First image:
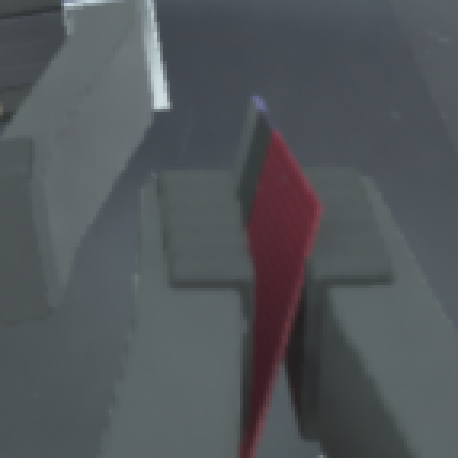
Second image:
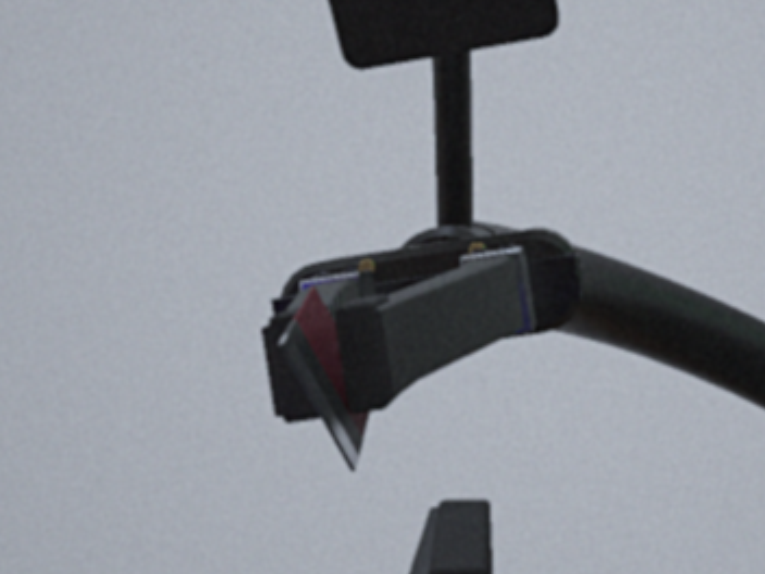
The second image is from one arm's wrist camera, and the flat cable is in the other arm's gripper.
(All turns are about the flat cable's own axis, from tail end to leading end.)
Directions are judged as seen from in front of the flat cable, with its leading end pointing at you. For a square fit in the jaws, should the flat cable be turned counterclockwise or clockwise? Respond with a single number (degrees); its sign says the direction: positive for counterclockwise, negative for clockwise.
-15
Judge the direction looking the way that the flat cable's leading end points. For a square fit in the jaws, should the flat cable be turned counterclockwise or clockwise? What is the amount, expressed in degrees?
counterclockwise, 15°
